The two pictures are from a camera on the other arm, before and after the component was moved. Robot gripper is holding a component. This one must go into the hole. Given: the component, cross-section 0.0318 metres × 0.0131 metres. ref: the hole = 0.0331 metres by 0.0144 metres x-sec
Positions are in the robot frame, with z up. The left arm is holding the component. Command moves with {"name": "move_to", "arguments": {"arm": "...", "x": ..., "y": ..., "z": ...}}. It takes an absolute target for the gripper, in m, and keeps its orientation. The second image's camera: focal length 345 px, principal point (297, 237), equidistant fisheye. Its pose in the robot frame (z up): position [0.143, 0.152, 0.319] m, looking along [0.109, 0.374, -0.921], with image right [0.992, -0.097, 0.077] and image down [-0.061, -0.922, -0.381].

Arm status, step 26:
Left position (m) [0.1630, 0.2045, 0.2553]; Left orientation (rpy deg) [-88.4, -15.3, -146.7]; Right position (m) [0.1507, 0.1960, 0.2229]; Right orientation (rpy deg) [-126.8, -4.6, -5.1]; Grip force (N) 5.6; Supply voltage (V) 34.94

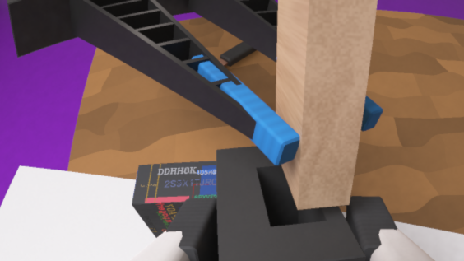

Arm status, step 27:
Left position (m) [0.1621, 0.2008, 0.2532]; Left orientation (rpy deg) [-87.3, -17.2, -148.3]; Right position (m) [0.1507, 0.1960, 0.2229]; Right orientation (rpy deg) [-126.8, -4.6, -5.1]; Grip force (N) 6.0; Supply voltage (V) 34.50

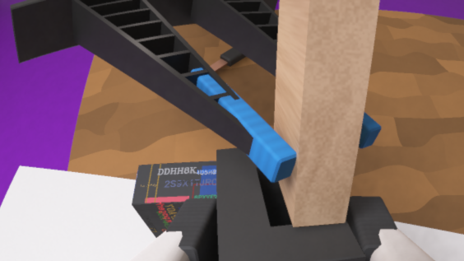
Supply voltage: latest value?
34.50 V
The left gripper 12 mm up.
{"name": "move_to", "arguments": {"arm": "left", "x": 0.1621, "y": 0.2008, "z": 0.2652}}
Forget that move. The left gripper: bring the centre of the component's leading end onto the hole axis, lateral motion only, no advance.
{"name": "move_to", "arguments": {"arm": "left", "x": 0.1575, "y": 0.2037, "z": 0.2516}}
